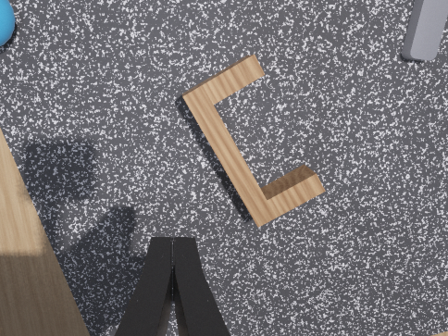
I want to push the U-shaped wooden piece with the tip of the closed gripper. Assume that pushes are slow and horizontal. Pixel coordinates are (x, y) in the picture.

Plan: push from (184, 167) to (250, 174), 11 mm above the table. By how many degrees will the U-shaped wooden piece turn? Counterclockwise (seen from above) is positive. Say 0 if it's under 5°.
20
